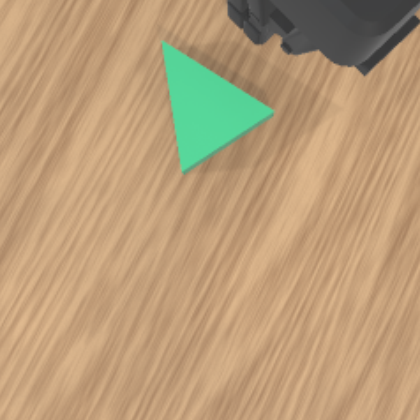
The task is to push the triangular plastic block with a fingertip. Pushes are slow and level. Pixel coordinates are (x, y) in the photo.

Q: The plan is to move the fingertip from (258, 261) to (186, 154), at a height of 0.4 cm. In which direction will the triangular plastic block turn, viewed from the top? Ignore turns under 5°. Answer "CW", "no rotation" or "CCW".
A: CW
